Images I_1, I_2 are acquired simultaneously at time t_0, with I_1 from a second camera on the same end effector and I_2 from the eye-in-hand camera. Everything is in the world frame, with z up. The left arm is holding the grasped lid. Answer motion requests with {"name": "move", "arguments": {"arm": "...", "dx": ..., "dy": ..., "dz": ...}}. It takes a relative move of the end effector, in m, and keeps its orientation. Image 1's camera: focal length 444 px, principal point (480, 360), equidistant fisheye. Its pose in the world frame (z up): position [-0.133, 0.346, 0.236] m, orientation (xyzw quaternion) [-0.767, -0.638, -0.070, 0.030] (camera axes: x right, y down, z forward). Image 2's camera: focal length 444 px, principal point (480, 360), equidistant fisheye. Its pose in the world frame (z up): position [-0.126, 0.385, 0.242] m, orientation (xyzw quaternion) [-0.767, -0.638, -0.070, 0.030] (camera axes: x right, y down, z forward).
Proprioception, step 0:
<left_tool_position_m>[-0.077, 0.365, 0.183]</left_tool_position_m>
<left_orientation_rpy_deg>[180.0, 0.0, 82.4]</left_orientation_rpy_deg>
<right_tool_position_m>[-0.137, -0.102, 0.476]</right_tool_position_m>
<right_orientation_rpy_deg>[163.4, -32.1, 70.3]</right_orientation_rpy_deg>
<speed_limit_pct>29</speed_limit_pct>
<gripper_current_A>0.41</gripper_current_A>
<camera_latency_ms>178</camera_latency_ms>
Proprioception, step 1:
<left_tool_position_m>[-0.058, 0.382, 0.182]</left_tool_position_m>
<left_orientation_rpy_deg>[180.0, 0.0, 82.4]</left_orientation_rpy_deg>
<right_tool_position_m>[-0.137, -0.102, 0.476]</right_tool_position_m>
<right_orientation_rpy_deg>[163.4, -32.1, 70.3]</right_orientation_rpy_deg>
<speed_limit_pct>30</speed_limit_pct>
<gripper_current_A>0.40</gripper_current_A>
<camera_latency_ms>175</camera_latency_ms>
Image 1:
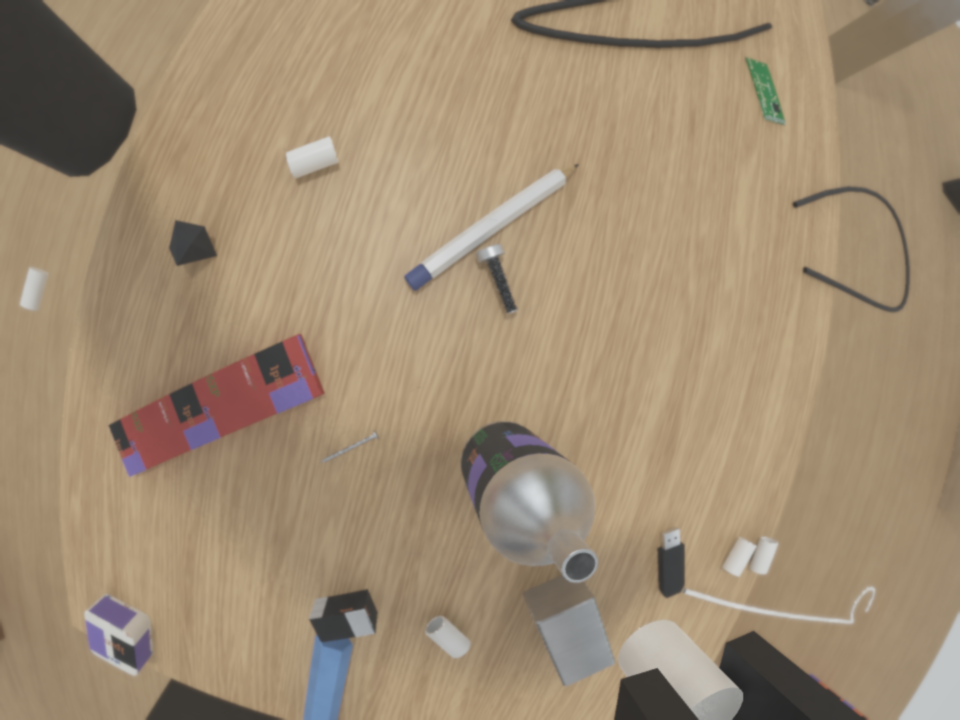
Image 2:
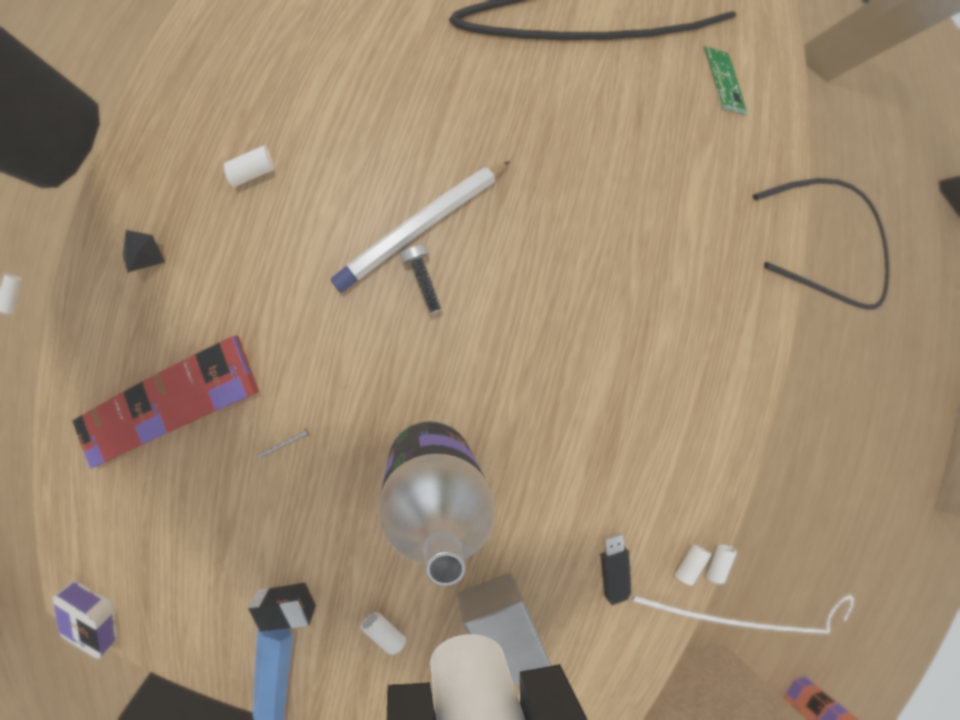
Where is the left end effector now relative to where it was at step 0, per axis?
[0.019, 0.017, -0.001]

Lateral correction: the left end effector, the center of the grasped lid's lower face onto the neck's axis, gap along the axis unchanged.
{"name": "move", "arguments": {"arm": "left", "dx": 0.000, "dy": -0.001, "dz": 0.000}}

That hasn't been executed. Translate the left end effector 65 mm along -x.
{"name": "move", "arguments": {"arm": "left", "dx": -0.065, "dy": 0.000, "dz": 0.000}}
